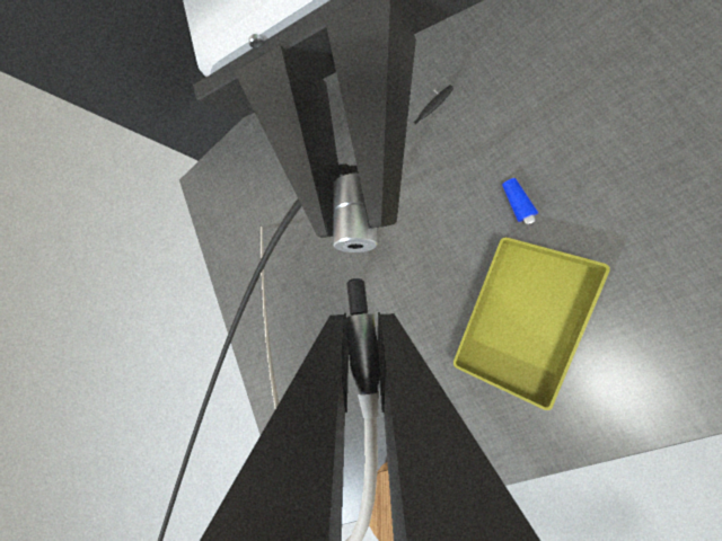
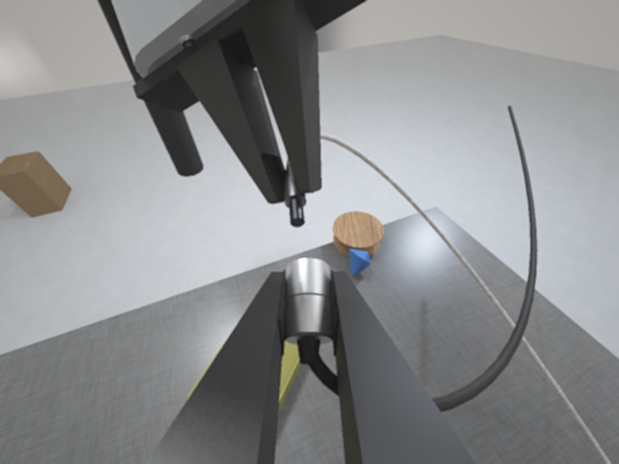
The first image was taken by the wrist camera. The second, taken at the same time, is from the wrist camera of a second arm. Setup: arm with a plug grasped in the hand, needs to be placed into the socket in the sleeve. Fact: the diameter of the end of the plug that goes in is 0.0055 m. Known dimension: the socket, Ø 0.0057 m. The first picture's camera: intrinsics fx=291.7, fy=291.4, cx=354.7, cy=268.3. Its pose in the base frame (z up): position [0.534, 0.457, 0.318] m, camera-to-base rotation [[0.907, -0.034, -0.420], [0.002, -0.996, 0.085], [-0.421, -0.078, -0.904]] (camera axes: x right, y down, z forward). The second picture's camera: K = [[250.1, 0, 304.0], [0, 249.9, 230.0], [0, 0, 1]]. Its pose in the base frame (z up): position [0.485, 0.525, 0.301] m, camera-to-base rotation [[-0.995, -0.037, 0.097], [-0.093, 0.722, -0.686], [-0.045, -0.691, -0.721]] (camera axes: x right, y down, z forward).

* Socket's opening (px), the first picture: (355, 246)
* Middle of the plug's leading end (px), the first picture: (355, 279)
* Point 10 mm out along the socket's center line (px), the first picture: (356, 274)
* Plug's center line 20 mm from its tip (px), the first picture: (363, 347)
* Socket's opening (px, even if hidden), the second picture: (308, 268)
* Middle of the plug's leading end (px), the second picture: (297, 224)
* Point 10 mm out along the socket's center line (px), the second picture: (307, 244)
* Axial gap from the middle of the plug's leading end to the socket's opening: 14 mm
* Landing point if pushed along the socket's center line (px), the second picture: (297, 257)
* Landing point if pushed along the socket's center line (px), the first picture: (354, 237)

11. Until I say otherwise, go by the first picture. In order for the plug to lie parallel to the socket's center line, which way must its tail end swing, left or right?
Left

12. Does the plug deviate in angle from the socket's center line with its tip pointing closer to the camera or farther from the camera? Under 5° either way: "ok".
ok

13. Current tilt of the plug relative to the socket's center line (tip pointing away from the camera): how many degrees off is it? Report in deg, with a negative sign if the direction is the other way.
+1

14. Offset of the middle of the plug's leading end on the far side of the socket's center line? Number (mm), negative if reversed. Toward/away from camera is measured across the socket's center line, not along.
-9

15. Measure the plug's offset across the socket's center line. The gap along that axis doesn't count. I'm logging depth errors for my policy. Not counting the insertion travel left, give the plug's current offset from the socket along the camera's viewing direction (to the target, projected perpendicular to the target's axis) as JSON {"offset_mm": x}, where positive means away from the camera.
{"offset_mm": -9}

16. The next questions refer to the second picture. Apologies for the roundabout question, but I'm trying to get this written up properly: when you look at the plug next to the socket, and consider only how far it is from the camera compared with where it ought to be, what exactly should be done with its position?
Move it farther from the camera

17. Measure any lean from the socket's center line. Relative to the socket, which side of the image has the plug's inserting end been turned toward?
Right

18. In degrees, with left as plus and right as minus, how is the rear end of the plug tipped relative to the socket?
+5°
